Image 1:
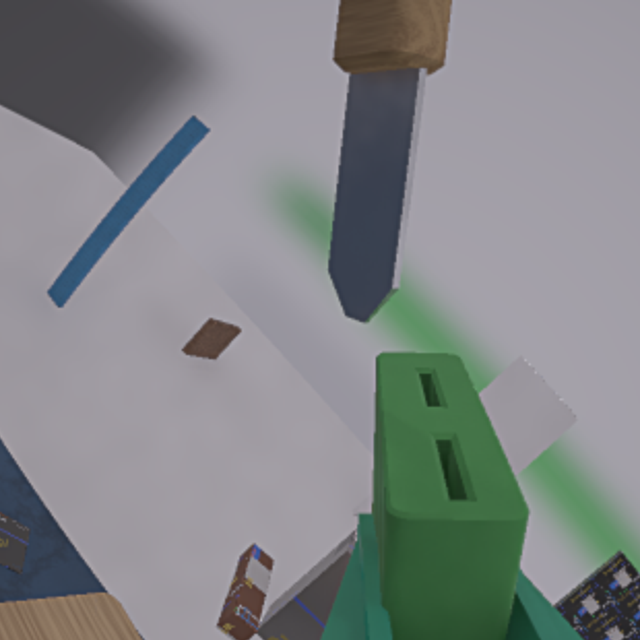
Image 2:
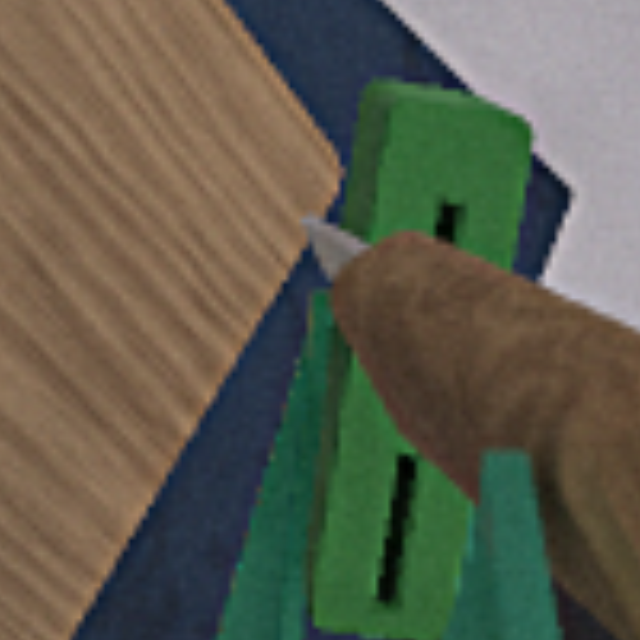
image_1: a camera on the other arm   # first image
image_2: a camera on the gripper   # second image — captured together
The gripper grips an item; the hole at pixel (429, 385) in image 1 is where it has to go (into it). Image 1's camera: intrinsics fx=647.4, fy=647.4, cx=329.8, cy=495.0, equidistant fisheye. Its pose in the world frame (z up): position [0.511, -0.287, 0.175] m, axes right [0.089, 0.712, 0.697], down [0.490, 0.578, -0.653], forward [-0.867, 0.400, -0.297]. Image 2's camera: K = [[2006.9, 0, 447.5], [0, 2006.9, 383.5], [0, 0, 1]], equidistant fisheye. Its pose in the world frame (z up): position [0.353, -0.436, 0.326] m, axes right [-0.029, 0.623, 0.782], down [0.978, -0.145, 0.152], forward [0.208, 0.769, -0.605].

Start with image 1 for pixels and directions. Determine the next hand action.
Tilt the item's rear end 6° to the left and 3° toward the viewer, pivoting on its leading end. Roll it 38° clockwise, as seen from its rear end. Move the item 15 mm to the right. Then push it straight in.
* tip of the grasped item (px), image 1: (356, 319)
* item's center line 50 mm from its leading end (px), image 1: (387, 58)
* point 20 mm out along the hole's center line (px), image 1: (434, 285)
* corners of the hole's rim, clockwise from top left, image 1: (418, 369), (431, 369), (442, 405), (428, 404)
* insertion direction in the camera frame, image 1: [0.00, 0.87, 0.49]
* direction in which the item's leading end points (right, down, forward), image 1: [-0.10, 0.89, 0.45]
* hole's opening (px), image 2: (437, 283)
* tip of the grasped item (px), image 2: (333, 280)
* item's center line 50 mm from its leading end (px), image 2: (423, 341)
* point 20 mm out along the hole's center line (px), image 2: (456, 309)
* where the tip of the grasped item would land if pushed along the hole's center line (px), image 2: (327, 264)
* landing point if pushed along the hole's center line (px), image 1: (355, 383)

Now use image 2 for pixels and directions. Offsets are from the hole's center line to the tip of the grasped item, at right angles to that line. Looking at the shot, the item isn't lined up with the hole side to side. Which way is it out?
Left

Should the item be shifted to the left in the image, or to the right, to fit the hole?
It should be shifted to the right.

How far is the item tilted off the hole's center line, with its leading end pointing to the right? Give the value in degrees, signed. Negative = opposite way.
-7

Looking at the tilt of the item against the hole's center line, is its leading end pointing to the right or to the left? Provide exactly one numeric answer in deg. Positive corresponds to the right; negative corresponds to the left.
-7
